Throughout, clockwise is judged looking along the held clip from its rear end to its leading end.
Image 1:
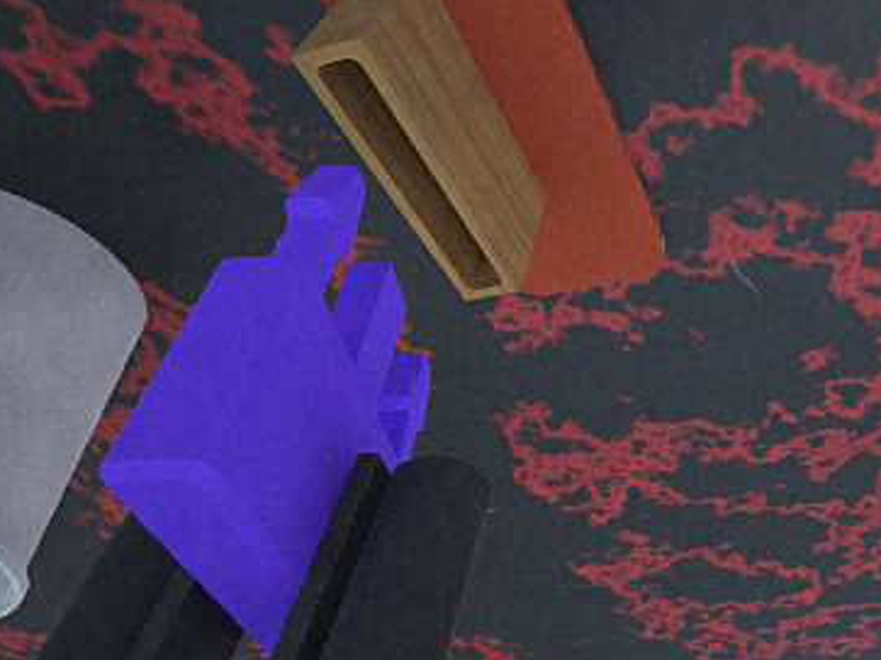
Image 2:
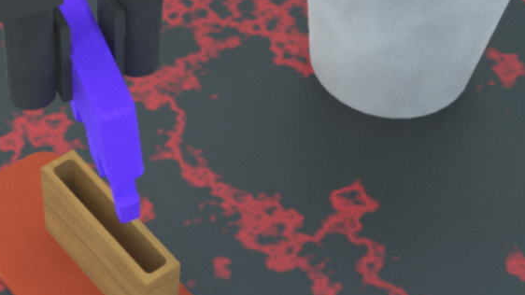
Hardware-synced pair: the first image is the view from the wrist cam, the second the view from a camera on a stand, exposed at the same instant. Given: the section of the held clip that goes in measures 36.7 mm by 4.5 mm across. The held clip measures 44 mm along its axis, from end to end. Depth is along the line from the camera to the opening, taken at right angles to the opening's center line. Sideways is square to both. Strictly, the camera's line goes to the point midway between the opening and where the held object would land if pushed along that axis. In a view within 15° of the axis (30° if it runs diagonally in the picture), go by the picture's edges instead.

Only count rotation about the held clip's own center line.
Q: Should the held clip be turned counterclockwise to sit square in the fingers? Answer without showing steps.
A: Yes
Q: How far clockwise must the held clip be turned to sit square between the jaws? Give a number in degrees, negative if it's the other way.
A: -3
